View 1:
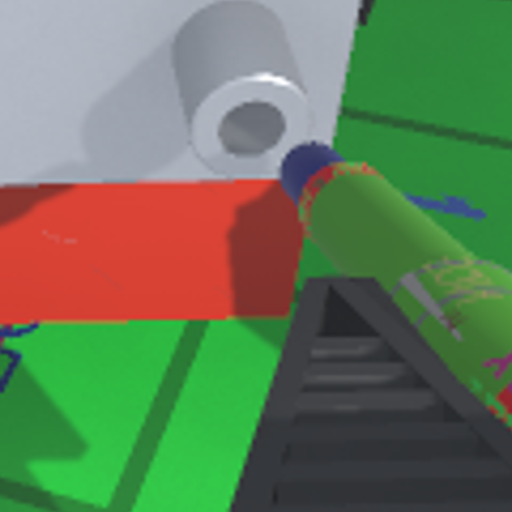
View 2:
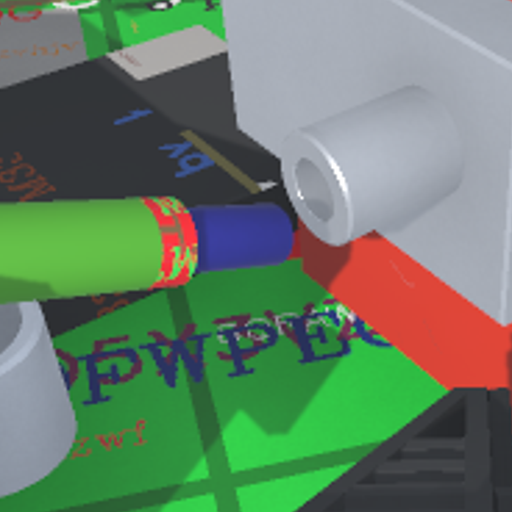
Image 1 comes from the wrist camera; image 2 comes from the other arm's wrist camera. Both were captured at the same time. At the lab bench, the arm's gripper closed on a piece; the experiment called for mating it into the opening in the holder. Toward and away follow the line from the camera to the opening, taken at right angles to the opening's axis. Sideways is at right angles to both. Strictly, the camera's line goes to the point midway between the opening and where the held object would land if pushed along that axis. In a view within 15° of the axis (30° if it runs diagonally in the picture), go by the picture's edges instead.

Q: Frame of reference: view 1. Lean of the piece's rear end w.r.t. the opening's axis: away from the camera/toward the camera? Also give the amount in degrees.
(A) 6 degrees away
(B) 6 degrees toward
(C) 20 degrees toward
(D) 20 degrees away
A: C

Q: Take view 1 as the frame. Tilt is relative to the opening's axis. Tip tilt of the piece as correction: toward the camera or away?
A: As correction, the tip should be tilted 20° toward the camera.

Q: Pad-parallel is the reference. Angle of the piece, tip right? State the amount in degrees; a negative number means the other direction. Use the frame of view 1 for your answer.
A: -1

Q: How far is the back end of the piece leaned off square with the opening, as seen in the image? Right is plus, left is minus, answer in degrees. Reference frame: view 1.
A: 9°

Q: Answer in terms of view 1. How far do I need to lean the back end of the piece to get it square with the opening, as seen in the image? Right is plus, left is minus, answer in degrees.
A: -9°

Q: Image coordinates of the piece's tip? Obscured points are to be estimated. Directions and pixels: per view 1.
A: [309, 171]

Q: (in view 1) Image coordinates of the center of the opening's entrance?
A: [251, 130]

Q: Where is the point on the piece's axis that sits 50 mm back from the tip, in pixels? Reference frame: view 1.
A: [482, 345]

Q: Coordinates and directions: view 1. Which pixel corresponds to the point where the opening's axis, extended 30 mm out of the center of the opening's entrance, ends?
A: [303, 308]

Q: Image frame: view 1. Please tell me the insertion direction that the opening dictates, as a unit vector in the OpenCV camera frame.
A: [-0.01, -0.69, 0.72]

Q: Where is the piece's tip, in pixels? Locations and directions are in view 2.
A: [274, 234]

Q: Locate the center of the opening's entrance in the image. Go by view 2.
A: [313, 190]

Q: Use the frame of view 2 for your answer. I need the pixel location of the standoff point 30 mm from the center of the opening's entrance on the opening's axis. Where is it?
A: [72, 294]

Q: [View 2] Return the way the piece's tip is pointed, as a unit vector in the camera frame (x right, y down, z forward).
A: [0.67, -0.19, 0.72]

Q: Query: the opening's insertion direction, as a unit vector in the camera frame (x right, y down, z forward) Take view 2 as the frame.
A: [0.75, -0.46, 0.48]

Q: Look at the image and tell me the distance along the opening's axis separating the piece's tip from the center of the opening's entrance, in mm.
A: 8.5 mm

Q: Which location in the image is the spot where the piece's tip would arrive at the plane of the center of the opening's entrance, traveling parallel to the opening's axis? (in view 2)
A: [338, 206]

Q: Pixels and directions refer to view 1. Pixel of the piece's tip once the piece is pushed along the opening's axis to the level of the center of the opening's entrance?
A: [294, 126]

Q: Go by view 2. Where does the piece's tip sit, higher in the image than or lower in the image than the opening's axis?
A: Lower

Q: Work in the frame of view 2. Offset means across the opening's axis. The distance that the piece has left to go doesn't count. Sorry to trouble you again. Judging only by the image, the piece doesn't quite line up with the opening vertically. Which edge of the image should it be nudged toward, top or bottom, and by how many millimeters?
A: Top, 2.6 mm
